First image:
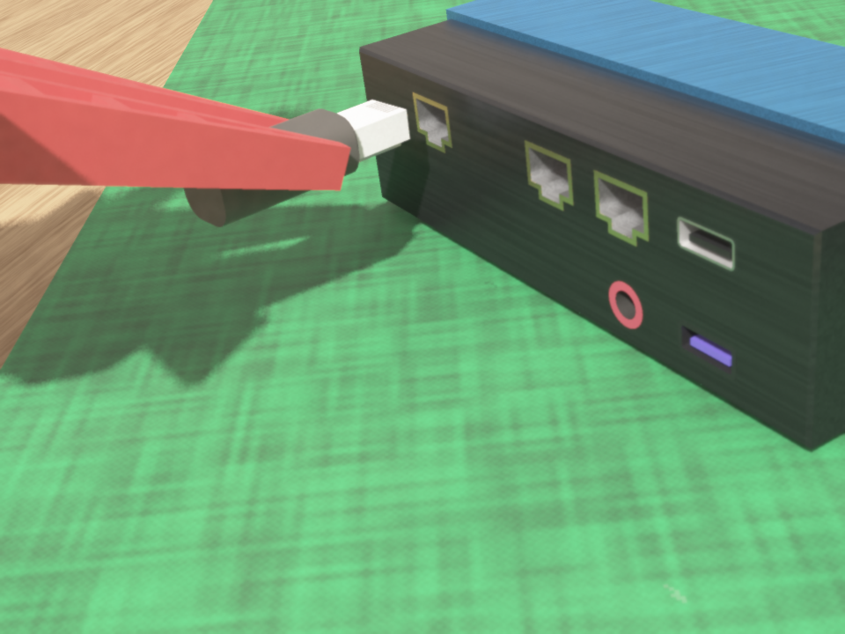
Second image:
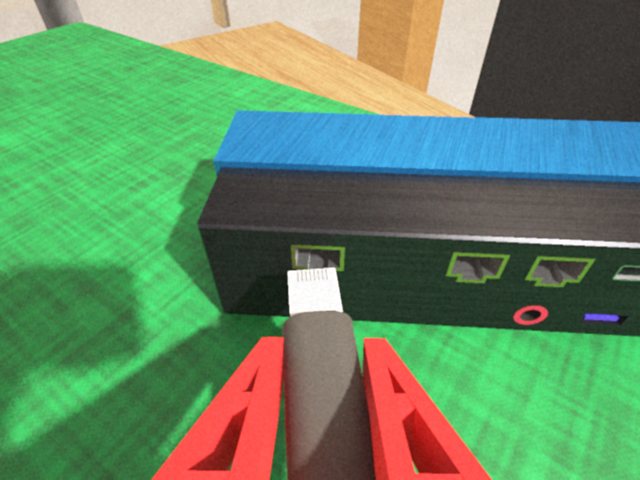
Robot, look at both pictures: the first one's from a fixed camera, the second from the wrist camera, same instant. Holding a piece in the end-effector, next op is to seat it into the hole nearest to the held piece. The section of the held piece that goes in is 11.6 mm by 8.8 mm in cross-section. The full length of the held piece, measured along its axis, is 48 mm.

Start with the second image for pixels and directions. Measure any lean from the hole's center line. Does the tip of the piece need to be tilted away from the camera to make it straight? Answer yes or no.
no
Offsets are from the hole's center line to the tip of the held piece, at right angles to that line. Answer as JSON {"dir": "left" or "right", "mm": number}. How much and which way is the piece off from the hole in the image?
{"dir": "left", "mm": 1.1}
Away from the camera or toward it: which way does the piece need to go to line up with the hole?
away
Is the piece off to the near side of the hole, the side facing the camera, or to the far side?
near
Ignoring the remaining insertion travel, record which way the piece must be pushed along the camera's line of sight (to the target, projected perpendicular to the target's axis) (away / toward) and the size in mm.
Away, 2.8 mm
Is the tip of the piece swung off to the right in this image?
No.
